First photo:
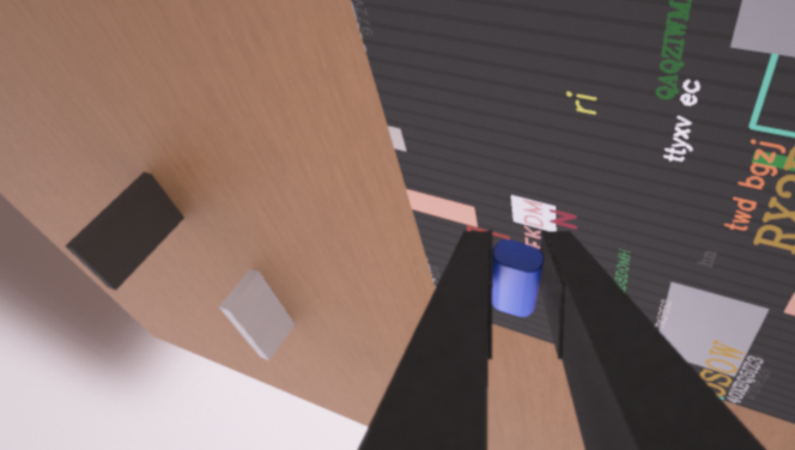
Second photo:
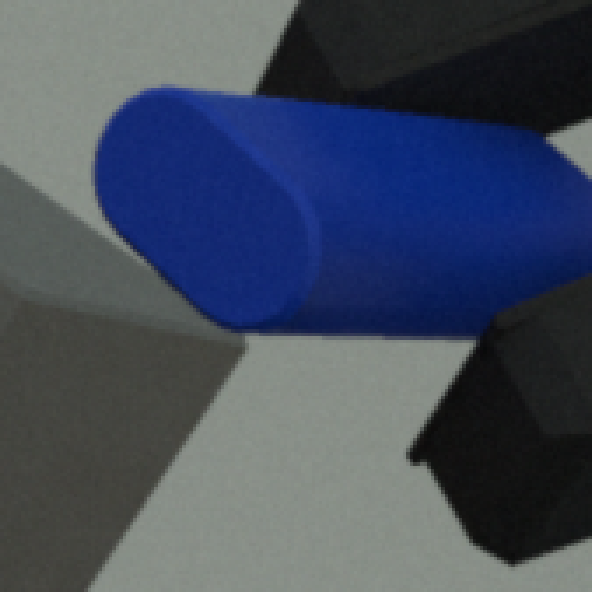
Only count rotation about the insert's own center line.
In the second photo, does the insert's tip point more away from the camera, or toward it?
toward

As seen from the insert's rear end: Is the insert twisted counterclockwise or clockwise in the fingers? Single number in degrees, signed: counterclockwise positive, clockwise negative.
-17.7

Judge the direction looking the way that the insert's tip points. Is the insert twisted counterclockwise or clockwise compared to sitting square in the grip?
clockwise

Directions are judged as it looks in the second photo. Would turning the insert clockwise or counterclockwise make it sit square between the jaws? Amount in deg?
clockwise, 17.7°

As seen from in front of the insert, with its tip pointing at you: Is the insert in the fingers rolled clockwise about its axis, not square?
no
